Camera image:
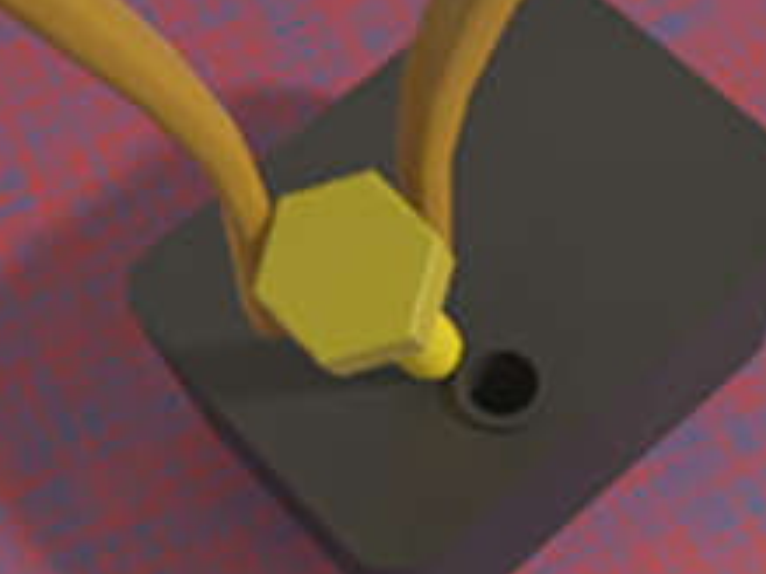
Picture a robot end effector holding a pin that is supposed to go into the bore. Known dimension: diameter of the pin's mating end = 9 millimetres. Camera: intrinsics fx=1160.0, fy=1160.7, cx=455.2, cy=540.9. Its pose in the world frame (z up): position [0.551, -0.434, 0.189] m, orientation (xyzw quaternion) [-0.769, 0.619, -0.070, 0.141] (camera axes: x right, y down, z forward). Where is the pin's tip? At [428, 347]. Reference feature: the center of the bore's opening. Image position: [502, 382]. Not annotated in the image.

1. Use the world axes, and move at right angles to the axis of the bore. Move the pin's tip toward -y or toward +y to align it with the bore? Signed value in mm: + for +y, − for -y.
-11
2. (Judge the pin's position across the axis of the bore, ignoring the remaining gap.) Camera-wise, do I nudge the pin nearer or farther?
nearer
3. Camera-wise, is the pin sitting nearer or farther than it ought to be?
farther
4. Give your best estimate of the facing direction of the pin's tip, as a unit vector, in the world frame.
[0.32, -0.01, -0.95]
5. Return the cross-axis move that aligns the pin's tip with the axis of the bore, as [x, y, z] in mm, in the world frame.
[-2.7, -11.4, 0.0]
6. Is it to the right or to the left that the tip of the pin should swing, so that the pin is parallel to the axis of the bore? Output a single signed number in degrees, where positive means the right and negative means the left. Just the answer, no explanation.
-7
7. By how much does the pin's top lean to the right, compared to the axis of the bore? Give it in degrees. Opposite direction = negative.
-7
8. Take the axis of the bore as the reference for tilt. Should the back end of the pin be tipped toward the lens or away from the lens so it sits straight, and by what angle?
Away from the lens, 17°
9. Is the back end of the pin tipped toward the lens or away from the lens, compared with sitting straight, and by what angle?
Toward the lens, 17°
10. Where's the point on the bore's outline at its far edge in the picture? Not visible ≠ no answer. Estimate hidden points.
[497, 349]
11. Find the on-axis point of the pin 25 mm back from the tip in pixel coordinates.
[395, 315]
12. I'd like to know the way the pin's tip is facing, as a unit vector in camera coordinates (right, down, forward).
[0.14, -0.01, 0.99]
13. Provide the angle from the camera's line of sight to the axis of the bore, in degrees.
25
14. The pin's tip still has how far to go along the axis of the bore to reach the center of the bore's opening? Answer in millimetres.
2 mm
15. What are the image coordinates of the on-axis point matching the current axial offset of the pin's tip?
[502, 378]
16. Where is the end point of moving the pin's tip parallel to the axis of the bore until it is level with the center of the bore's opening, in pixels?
[429, 352]
